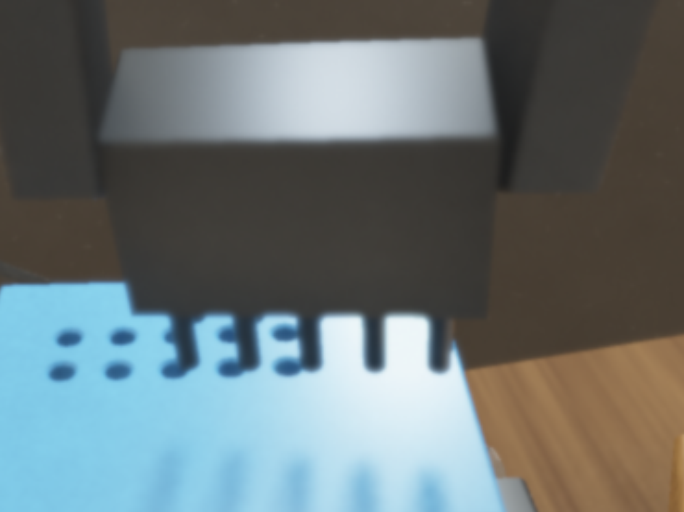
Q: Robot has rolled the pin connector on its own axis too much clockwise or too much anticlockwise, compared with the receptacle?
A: clockwise

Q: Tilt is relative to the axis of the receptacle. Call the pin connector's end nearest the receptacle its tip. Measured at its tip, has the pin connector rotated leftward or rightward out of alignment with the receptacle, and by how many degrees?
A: Rightward, 4°

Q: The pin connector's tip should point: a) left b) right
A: a

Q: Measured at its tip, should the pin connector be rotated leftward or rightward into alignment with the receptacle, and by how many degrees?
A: Leftward, 4°

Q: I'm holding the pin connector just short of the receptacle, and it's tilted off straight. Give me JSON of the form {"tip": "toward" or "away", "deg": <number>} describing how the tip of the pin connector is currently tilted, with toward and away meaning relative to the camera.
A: {"tip": "away", "deg": 14}

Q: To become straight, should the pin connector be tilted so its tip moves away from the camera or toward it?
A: It should be tilted so its tip moves toward the camera.

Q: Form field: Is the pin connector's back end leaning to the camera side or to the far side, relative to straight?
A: The back end leans 14° to the camera side.

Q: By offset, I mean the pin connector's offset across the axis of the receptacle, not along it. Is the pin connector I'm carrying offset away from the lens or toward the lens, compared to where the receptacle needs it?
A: It's offset toward the lens.

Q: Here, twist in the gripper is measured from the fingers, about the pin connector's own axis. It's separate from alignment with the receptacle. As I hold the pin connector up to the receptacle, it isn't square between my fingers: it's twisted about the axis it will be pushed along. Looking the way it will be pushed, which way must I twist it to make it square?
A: Counterclockwise

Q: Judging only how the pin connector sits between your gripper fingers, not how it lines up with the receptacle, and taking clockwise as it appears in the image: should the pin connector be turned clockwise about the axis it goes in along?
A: No

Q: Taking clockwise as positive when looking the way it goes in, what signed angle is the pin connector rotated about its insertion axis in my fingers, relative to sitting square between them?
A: 5°

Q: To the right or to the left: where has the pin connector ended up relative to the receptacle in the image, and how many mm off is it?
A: To the right, 12 mm

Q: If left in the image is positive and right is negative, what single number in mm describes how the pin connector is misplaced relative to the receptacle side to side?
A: -12 mm
